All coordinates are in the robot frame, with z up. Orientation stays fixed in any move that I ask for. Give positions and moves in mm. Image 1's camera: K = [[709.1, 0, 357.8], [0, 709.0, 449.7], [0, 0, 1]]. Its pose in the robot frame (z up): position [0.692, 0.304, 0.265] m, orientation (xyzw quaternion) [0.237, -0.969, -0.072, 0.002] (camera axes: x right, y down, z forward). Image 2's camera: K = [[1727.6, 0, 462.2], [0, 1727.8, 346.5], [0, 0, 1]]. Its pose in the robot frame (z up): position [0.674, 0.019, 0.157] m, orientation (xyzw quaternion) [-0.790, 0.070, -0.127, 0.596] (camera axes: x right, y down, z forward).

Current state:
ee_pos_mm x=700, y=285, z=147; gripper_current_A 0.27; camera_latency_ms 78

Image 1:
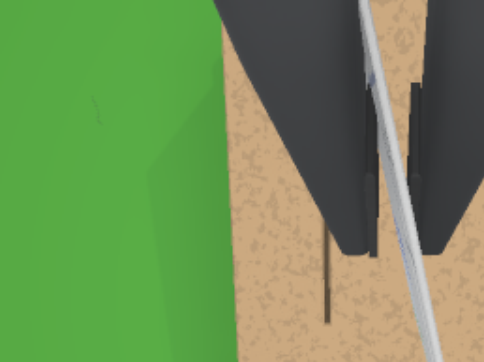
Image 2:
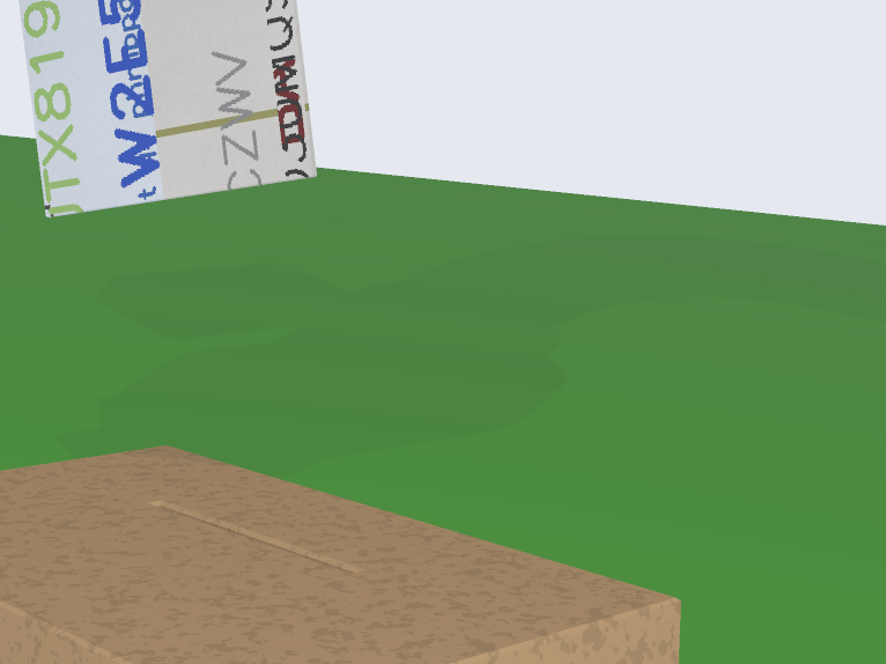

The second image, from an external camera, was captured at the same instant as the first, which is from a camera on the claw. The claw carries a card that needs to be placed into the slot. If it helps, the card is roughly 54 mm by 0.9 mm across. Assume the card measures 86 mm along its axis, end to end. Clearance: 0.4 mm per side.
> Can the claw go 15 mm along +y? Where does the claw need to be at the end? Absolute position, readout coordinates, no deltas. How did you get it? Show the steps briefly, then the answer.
Now at x=700, y=285, z=147
Move by x=0, y=15, z=0
x: 700 + 0 = 700
y: 285 + 15 = 300
z: 147 + 0 = 147
So: x=700, y=300, z=147

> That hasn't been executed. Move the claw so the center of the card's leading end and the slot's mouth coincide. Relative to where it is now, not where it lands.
x=17, y=6, z=-56
